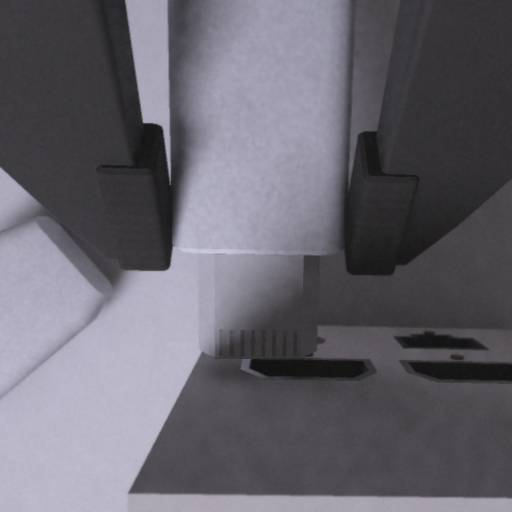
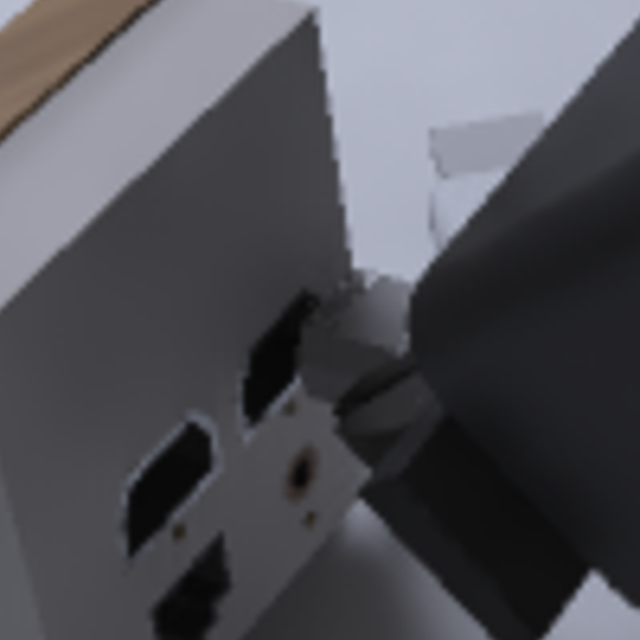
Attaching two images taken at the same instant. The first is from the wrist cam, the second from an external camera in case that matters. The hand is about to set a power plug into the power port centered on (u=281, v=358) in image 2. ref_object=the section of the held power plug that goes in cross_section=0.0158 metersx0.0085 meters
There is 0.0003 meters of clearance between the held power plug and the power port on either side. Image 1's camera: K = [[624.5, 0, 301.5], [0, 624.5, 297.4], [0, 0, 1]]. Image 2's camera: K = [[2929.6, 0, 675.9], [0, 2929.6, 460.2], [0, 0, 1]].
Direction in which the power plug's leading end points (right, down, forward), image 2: [-0.88, -0.22, 0.41]
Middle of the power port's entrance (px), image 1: (308,368)
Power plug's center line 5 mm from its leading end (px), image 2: (370,334)
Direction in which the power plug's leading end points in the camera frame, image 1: [-0.03, 0.97, 0.23]
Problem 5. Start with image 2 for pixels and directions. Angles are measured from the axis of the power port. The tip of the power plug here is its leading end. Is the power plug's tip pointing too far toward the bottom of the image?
Yes
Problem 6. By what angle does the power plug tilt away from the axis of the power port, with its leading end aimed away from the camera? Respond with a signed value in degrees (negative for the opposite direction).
3
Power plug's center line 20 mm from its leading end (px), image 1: (260,201)
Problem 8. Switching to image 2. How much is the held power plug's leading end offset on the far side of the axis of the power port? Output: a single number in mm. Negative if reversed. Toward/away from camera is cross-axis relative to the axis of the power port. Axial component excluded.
4
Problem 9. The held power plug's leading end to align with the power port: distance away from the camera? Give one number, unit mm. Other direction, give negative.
-4
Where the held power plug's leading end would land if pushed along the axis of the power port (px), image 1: (257,368)
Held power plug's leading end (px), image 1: (258,349)
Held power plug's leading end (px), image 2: (333,325)
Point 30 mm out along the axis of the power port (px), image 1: (316,145)
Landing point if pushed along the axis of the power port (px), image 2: (314,319)
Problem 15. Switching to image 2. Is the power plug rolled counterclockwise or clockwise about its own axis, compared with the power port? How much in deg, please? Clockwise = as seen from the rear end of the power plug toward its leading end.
2° counterclockwise
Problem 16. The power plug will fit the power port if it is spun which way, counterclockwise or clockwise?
clockwise
